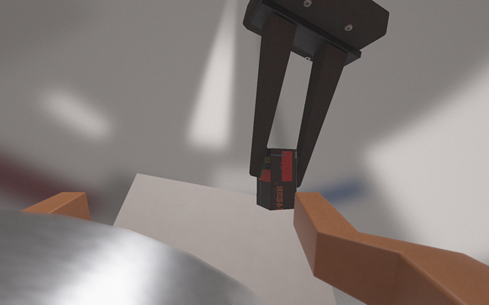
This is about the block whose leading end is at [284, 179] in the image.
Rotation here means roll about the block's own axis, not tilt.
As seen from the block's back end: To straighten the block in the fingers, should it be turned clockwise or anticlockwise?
anticlockwise
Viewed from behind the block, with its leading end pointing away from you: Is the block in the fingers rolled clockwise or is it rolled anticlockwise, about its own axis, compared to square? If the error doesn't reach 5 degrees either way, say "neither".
clockwise
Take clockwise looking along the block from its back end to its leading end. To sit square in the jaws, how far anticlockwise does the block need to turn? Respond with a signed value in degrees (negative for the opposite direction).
14
